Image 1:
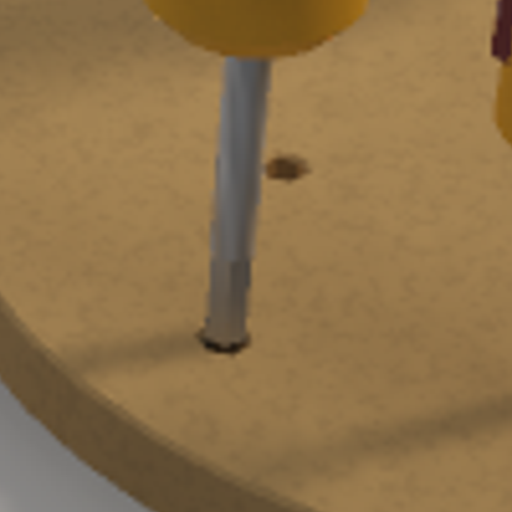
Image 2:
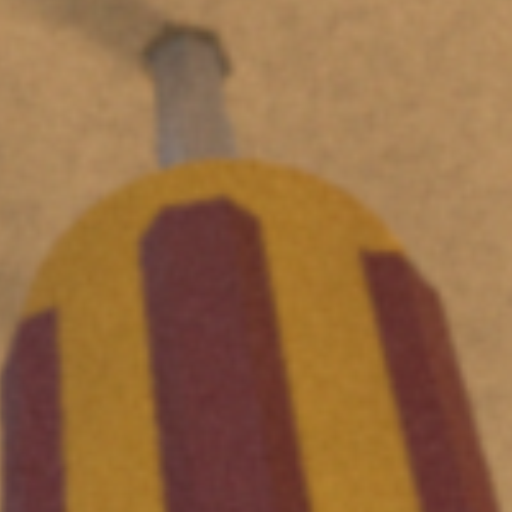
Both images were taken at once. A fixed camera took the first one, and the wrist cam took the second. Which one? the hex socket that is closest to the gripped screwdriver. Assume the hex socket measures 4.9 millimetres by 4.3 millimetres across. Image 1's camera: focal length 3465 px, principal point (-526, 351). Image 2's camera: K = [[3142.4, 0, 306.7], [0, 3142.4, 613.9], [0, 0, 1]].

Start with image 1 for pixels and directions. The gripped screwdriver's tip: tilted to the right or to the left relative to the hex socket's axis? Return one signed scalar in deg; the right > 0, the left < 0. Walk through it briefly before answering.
Tip at (224, 336)
30 mm back along its center line: (247, 71)
If it were straight, that would be at (252, 87)
The difference has a component of 6.7 px to the left
At about 10.64 px/mm, that's 6.7 / 10.64 = 0.6 mm
Its back end leans asin(0.6 / 30) = 1° that way, so its tip points to the right
Answer: 1
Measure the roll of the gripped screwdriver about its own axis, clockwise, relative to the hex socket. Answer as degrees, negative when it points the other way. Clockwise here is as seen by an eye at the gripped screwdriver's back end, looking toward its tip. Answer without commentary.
20
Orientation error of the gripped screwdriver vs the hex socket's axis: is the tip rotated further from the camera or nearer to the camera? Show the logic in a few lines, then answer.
Tip at (224, 336)
30 mm back along its center line: (247, 71)
If it were straight, that would be at (252, 87)
The difference has a component of 16.3 px further from the camera
At about 5.65 px/mm, that's 16.3 / 5.65 = 2.9 mm
Its back end leans asin(2.9 / 30) = 6° that way, so its tip points nearer to the camera
Answer: Nearer
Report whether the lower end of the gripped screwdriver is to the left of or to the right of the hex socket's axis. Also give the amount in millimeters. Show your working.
Tip at (224, 336), hex socket at (224, 338)
Gap along the axis ≈ 0.3 mm
Pushed straight in, it lands at (224, 338)
Its miss has a component of 0.2 px to the right
Scale that way ≈ 10.11 px/mm
Offset = 0.2 / 10.11 = 0.0 mm
Answer: 0.0 mm
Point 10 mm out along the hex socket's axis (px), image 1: (233, 258)
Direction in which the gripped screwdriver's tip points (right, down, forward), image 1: [0.04, 0.85, 0.53]
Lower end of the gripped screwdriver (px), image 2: (184, 66)
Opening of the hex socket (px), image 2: (186, 63)
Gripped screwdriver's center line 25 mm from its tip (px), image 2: (209, 240)
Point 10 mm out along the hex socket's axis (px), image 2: (182, 138)
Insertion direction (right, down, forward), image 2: [-0.01, -0.58, 0.81]
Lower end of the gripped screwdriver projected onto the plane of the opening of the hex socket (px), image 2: (184, 64)
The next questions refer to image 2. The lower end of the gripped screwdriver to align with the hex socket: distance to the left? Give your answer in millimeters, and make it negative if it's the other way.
-0.1
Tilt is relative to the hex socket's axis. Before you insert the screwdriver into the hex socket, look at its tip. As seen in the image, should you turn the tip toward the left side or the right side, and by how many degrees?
The right side, 4 degrees
